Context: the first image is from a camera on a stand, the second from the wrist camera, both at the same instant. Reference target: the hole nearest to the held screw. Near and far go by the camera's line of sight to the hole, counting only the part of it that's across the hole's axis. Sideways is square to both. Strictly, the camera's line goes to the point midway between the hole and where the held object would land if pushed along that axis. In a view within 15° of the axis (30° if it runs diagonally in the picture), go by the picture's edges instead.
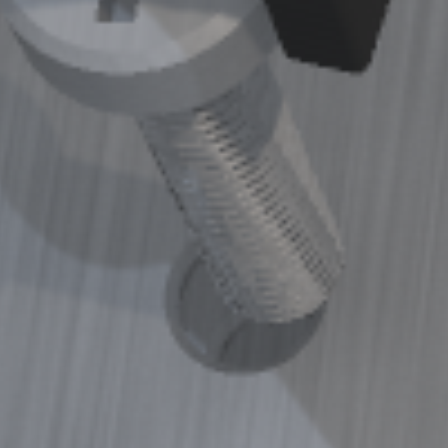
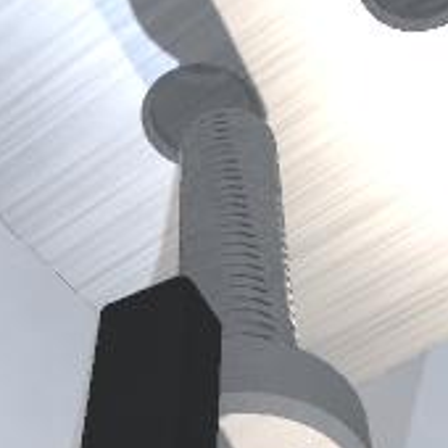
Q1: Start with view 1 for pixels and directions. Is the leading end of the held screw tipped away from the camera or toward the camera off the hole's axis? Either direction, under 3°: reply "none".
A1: toward
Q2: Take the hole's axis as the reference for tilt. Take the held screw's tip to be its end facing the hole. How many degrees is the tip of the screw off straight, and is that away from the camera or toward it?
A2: 5°, toward the camera
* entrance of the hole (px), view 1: (245, 295)
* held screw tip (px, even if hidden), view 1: (279, 265)
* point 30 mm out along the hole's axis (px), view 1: (203, 211)
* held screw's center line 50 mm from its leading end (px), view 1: (197, 79)
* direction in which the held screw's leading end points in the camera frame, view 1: [0.18, 0.46, 0.87]
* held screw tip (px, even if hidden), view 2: (228, 149)
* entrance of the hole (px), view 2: (200, 118)
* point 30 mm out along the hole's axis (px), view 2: (193, 224)
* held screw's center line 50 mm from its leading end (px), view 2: (235, 328)
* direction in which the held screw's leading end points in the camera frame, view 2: [-0.01, -0.62, 0.78]
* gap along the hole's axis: 5.7 mm
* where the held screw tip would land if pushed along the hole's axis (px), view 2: (229, 130)
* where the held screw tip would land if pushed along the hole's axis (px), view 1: (286, 280)
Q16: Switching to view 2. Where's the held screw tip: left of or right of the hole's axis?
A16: right
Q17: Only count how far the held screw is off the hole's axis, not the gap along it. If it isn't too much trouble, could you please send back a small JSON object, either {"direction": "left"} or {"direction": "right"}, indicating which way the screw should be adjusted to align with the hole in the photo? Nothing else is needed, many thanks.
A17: {"direction": "left"}
